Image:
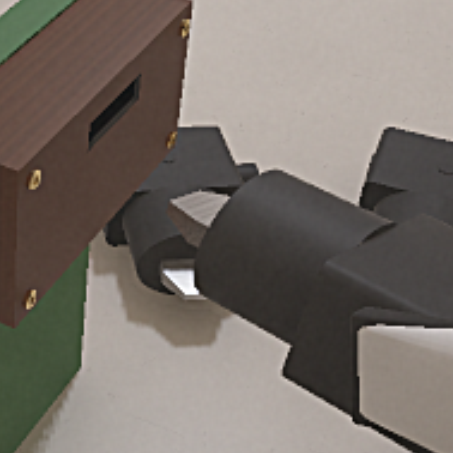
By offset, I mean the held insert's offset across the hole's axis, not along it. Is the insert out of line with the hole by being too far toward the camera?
Yes
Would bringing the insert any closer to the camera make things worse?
Yes
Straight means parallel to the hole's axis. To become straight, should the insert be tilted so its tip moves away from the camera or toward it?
It should be tilted so its tip moves toward the camera.
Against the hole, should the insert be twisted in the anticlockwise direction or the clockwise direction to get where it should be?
anticlockwise
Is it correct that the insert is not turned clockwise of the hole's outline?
No
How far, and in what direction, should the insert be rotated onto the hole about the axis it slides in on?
19 degrees counterclockwise
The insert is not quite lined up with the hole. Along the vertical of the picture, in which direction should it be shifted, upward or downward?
Upward
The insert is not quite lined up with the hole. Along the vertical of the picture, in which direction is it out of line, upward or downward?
Downward
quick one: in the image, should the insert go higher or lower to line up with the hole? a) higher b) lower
a
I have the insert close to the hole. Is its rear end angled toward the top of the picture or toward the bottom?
Bottom
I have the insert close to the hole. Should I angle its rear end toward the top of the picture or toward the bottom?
Top
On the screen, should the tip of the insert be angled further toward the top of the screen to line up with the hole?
No
